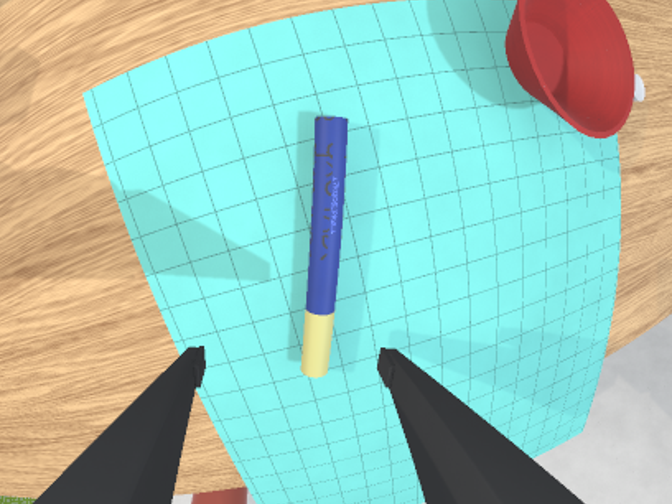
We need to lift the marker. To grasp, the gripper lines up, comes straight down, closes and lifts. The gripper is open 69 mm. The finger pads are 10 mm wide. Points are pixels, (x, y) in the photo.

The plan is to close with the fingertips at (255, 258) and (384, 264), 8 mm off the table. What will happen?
It's held firmly, and lifts cleanly.
